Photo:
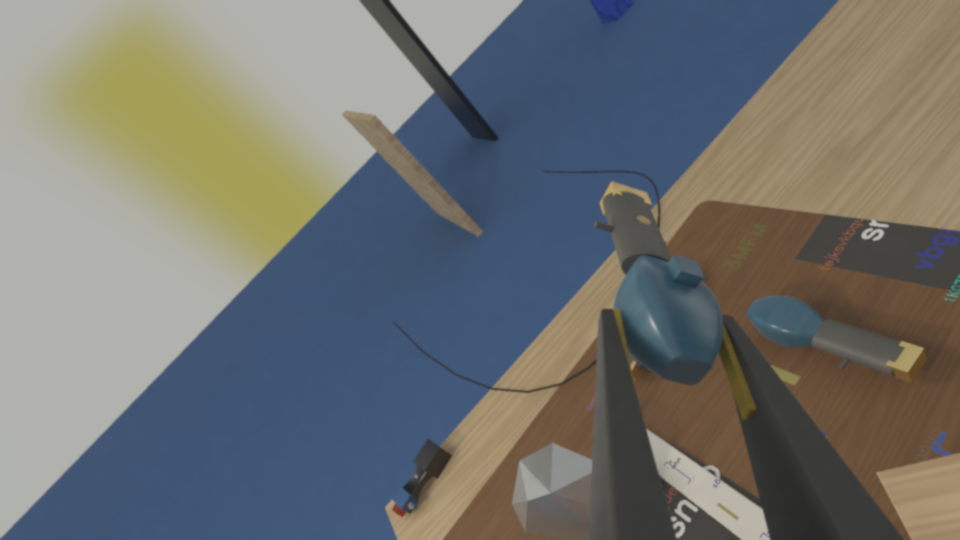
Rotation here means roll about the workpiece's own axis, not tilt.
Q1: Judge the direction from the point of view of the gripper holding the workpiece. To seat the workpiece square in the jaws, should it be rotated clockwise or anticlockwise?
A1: Anticlockwise
